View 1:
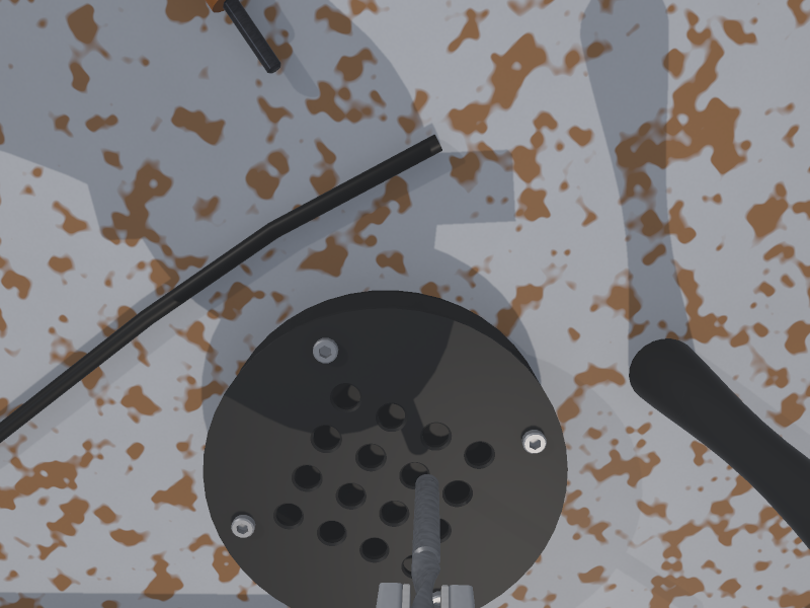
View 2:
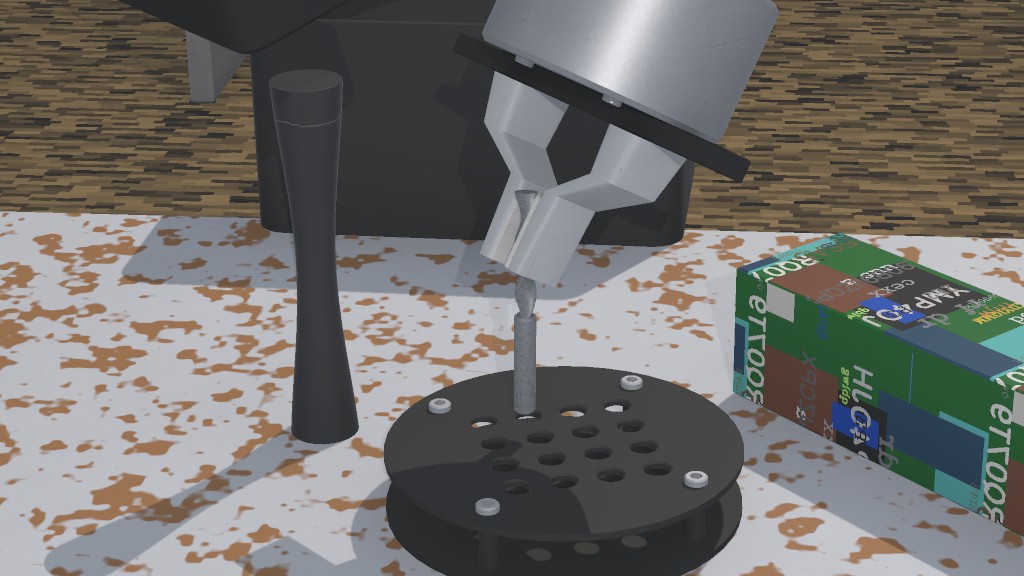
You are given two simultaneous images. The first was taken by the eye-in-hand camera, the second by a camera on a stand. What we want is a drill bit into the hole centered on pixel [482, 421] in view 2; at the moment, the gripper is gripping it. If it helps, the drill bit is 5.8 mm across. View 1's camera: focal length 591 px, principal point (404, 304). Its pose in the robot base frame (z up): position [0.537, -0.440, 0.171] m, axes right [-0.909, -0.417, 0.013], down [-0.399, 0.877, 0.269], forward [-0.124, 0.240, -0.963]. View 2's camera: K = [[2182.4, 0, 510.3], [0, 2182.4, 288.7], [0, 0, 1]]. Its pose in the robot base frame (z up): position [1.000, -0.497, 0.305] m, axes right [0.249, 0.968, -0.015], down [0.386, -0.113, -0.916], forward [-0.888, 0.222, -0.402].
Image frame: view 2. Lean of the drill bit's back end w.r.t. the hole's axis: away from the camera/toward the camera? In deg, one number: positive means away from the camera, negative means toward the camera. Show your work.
If it were straight, the drill bit would be seen about 63° from end-on
It's seen about 60° from end-on
Its back end leans 63 - 60 = 3° toward the camera, so its leading end points away from the camera
Final answer: -3
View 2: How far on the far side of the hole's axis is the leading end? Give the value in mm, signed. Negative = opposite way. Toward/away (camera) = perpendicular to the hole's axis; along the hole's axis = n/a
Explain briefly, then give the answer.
View 2: leading end at (524, 410), hole at (482, 421)
View 1: leading end at (427, 483), hole at (479, 455)
Let g be the gap along the axis, d the offset away from view 2's camera, and s the offset to the right in view 2
s ≈ 11.3 mm
In view 2 it looks 2.7 mm out along the axis: 0.89 g + 0.46 d = 2.7
In view 1 it looks -14.3 mm across the axis (right is positive): 0.6 d - 0.8 s = -14.3
Solving: g = 7.6 mm, d = -8.8 mm
Final answer: -8.8
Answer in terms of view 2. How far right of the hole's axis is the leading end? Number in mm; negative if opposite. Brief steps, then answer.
Leading end at (524, 410), hole at (482, 421)
Gap along the axis ≈ 7.6 mm
Pushed straight in, it lands at (525, 435)
Its miss has a component of 41.9 px right
Scale that way ≈ 3.7 px/mm
Offset = 41.9 / 3.7 = 11.3 mm
Final answer: 11.3
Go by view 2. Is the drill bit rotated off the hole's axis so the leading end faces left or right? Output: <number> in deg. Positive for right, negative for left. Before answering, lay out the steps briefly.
Leading end at (524, 410)
50 mm back along its center line: (525, 241)
If it were straight, that would be at (522, 236)
The difference has a component of 3.2 px right
At about 3.89 px/mm, that's 3.2 / 3.89 = 0.8 mm
Its back end leans asin(0.8 / 50) = 1° that way, so its leading end points left
Final answer: -1
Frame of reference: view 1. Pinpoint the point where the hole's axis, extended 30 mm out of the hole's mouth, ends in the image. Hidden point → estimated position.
(498, 528)
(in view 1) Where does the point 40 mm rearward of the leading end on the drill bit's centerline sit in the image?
(425, 601)
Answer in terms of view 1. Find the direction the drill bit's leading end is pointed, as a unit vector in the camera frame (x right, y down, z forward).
[0.04, -0.25, 0.97]
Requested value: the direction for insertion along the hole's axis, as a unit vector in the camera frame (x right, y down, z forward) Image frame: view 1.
[-0.01, -0.27, 0.96]
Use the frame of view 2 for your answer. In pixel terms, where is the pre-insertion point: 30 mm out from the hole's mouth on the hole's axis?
(480, 321)
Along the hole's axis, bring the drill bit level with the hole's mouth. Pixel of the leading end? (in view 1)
(425, 467)
